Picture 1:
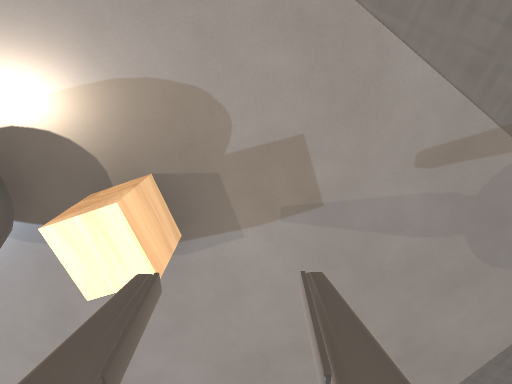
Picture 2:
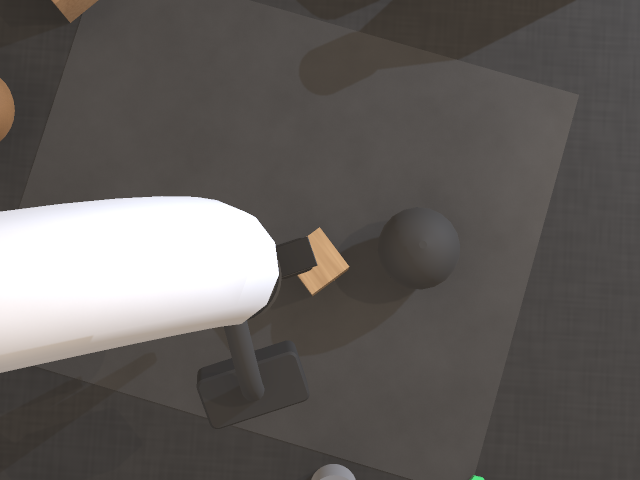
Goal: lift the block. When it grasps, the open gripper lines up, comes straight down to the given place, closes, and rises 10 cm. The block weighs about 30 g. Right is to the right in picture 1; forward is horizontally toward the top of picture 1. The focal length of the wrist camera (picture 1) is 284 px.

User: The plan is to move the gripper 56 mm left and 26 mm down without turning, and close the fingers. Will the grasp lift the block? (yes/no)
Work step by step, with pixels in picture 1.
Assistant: Open fingertips: (51, 242) and (162, 241)
Their height above the table: 30 mm
Way in: clear.
The fingers overlap it by 7 mm from their tips.
Width at the pads: 38 mm
Once gripped, the pads press on it about 15° from head-on.
Weight: about 30 g
Center of mass: (121, 232), 2 mm horizontally from the middle of where it's gripped
The pads can hold that.
Answer: yes

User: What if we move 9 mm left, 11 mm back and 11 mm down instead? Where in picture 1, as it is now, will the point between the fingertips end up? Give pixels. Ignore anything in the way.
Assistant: (211, 286)

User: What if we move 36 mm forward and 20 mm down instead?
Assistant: (231, 165)
